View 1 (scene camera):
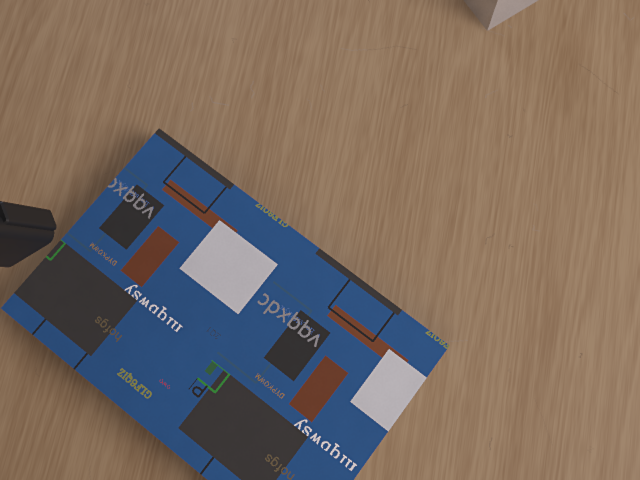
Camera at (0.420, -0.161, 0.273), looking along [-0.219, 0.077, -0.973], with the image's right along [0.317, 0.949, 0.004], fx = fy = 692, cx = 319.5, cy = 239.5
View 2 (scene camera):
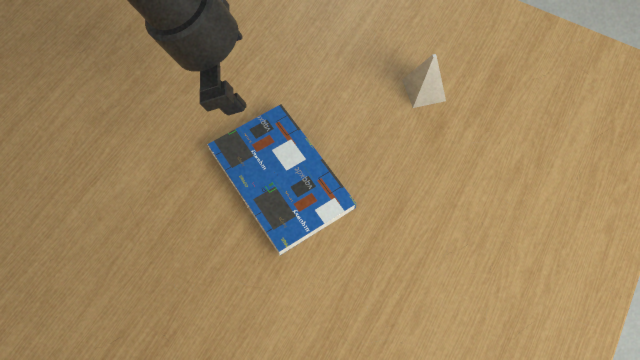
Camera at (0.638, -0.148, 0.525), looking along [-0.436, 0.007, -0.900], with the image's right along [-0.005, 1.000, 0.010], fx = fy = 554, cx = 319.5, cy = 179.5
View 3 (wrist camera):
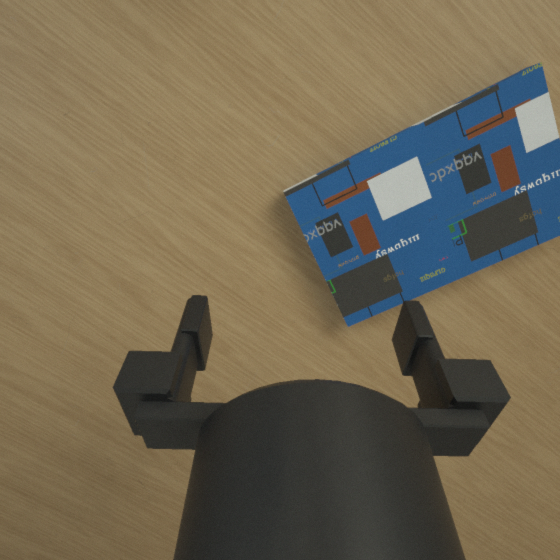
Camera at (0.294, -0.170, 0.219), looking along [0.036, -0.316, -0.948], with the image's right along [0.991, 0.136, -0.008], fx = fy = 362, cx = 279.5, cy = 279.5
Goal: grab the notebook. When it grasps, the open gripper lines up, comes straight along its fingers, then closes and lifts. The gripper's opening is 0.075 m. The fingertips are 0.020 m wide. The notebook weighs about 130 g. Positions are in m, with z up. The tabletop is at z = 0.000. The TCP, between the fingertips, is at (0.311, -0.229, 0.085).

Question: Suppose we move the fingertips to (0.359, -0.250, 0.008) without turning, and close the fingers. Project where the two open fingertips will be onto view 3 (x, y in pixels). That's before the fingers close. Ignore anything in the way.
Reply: (308, 304) and (427, 307)

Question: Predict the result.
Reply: It slips out as the fingers close.
